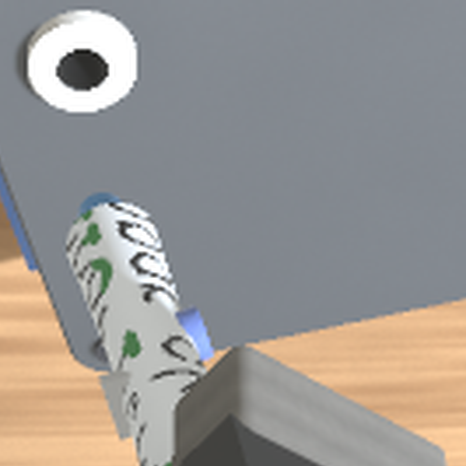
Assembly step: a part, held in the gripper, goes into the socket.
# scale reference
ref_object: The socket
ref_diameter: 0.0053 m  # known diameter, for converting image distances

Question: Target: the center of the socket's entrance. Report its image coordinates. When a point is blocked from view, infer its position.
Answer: (82, 70)

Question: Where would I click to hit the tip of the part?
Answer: (100, 212)

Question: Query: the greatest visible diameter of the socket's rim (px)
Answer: 49 px

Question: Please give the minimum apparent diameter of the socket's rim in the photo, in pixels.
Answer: 39 px

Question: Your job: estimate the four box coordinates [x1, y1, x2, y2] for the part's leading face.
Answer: [77, 191, 122, 232]

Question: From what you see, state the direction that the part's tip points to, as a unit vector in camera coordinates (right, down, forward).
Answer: [-0.25, -0.48, 0.84]

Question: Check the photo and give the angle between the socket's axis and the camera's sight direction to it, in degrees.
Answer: 36°

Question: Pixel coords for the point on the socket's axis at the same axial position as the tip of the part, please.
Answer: (87, 188)

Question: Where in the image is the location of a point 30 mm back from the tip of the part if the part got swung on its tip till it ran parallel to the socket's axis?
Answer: (113, 442)

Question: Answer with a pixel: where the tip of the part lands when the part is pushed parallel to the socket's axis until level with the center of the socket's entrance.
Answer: (94, 93)

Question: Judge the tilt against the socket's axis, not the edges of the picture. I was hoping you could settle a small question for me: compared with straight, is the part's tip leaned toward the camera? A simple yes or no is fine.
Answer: No

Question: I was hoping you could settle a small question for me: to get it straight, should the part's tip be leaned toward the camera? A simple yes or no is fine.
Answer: Yes

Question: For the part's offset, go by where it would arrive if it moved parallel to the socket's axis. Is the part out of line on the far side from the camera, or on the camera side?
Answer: On the far side from the camera, 3 mm.

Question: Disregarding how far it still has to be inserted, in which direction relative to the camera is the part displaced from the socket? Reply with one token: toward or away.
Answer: away

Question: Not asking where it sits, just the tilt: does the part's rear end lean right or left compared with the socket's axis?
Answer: Right

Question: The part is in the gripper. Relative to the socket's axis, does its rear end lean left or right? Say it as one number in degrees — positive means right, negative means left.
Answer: +8
